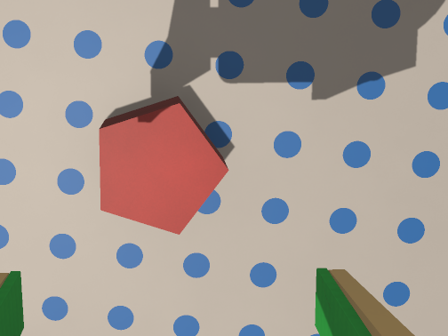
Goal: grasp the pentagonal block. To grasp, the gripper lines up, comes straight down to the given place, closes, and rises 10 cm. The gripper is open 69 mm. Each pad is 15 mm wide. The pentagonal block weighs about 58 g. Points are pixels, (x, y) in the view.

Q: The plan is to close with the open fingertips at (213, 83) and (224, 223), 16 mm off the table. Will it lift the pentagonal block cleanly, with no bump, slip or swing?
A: No
